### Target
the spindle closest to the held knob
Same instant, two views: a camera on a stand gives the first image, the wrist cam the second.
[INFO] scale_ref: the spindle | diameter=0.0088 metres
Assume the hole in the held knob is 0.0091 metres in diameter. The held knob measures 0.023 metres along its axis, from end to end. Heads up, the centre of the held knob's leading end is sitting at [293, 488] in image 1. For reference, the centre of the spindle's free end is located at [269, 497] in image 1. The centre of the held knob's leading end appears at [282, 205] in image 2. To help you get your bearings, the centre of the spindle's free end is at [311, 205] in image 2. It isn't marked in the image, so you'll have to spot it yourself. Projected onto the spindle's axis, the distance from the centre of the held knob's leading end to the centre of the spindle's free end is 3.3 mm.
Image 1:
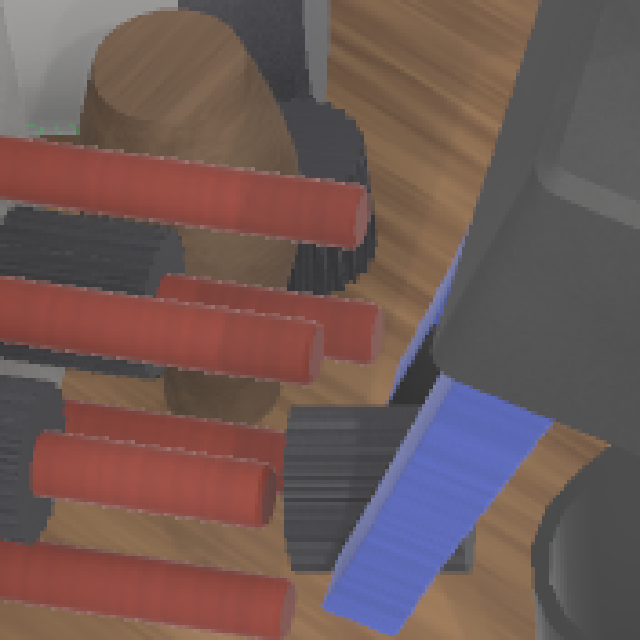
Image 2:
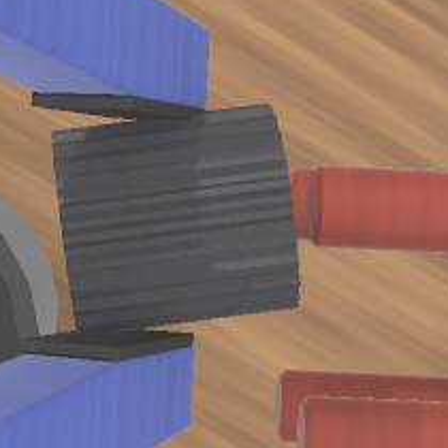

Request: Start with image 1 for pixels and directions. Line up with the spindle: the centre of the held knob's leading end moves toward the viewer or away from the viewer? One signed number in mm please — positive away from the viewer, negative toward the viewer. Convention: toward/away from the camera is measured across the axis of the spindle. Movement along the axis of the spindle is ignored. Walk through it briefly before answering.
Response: Image 1: leading end at [293, 488], spindle at [269, 497]
Image 2: leading end at [282, 205], spindle at [311, 205]
Let g be the gap along the axis, d the offset away from image 1's camera, and s the offset downward in image 1
s ≈ -1.5 mm
In image 1 it looks 2.8 mm out along the axis: 0.97 g + 0.24 d = 2.8
In image 2 it looks 0.2 mm across the axis (down is positive): 0.6 d - 0.8 s = 0.2
Solving: g = 3.3 mm, d = -1.7 mm
Answer: 1.7
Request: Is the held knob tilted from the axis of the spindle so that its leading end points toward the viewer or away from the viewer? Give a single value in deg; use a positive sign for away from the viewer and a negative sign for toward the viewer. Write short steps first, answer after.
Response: Leading end at [293, 488]
10 mm back along its center line: [370, 488]
If it were straight, that would be at [368, 499]
The difference has a component of 1.7 px away from the viewer
At about 1.69 px/mm, that's 1.7 / 1.69 = 1.0 mm
Its back end leans asin(1.0 / 10) = 6° that way, so its leading end points toward the viewer
Answer: -6
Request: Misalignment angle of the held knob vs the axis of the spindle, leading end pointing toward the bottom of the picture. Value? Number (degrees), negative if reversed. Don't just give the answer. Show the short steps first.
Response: Leading end at [293, 488]
10 mm back along its center line: [370, 488]
If it were straight, that would be at [368, 499]
The difference has a component of 11.3 px toward the top of the picture
At about 7.76 px/mm, that's 11.3 / 7.76 = 1.5 mm
Its back end leans asin(1.5 / 10) = 9° that way, so its leading end points toward the bottom of the picture
Answer: 9
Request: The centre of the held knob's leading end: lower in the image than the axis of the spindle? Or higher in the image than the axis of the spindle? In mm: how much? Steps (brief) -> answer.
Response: Leading end at [293, 488], spindle at [269, 497]
Gap along the axis ≈ 3.3 mm
Pushed straight on, it lands at [268, 484]
Its miss has a component of 12.0 px toward the top of the picture
Scale that way ≈ 7.74 px/mm
Offset = 12.0 / 7.74 = 1.6 mm
Answer: higher, 1.6 mm
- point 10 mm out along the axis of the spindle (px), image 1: [344, 508]
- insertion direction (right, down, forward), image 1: [-0.98, -0.15, 0.13]
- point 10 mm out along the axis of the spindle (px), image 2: [217, 200]
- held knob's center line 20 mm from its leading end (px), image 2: [92, 230]
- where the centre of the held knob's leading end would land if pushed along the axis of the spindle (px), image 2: [314, 207]
